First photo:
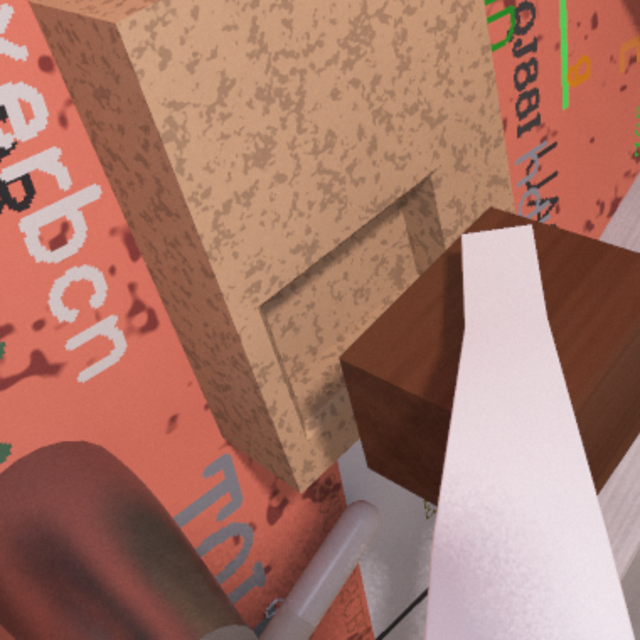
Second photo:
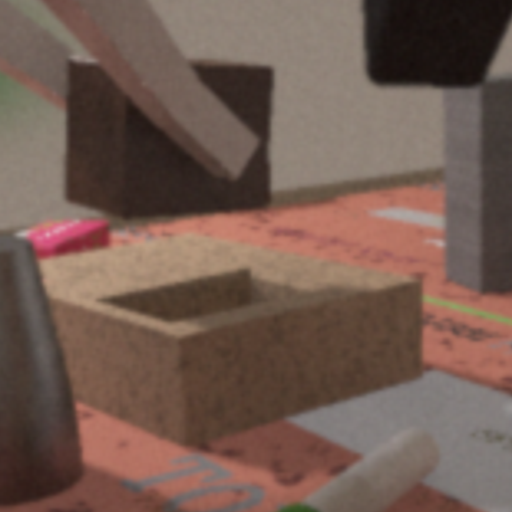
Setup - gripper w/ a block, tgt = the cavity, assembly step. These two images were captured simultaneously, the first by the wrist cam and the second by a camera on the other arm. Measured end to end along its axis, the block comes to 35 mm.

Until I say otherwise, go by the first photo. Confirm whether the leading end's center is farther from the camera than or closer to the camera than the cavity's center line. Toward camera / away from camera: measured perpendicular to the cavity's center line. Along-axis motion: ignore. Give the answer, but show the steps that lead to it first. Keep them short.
The first photo: leading end at (426, 332), cavity at (375, 300)
The second photo: leading end at (165, 206), cavity at (214, 293)
Let g be the gap along the axis, d the offset away from the first photo's camera, and s the offset downward in the first photo
s ≈ 1.4 mm
In the first photo it looks 10.0 mm out along the axis: 0.78 g + 0.63 d = 10.0
In the second photo it looks -10.7 mm across the axis (right is positive): 0.95 d - 0.31 s = -10.7
Solving: g = 21.5 mm, d = -10.8 mm
So: closer
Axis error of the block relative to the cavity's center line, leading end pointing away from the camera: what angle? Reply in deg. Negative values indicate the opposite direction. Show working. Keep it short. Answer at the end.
If it were straight, the block would be seen about 55° from end-on
It's seen about 61° from end-on
Its back end leans 61 - 55 = 6° farther from the camera, so its leading end points closer to the camera
So: -6
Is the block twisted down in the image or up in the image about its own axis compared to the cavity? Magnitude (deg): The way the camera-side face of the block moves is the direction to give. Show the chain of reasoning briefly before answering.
Across its leading end, its midline runs from (353, 410) to (490, 265)
Matched to the cavity, that would run from (353, 410) to (490, 265)
So it's rolled about 0°
So: 0°
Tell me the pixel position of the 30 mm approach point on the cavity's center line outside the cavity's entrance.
(500, 357)
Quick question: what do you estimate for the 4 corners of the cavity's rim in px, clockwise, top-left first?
(269, 309), (438, 177), (461, 292), (311, 426)
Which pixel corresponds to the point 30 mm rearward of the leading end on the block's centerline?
(588, 401)
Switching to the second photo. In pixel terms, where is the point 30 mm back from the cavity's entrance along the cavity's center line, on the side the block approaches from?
(208, 170)
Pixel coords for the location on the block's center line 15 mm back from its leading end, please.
(168, 144)
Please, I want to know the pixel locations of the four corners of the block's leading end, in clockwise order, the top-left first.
(68, 202), (202, 195), (260, 210), (123, 219)
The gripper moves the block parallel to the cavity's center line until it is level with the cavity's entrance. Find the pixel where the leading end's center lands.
(170, 293)
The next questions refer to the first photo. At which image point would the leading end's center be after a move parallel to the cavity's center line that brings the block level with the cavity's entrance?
(339, 291)
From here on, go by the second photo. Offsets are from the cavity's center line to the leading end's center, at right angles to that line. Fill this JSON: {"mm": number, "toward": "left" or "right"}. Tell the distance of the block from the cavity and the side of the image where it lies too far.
{"mm": 10.7, "toward": "left"}
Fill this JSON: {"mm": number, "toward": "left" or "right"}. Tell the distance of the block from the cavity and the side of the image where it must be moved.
{"mm": 10.7, "toward": "right"}
